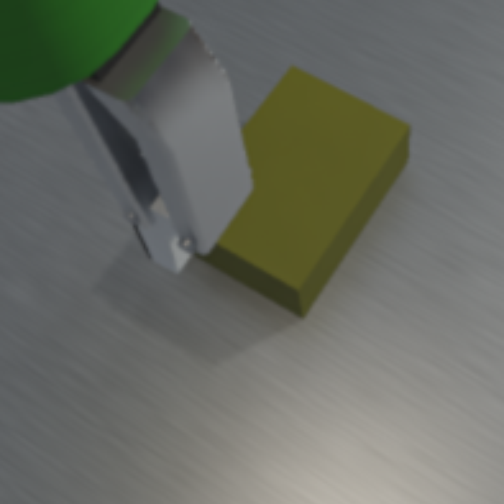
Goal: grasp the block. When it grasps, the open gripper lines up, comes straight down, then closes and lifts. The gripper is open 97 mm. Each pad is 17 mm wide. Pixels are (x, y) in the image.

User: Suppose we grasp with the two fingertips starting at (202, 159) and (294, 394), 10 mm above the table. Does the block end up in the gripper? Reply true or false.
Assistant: false
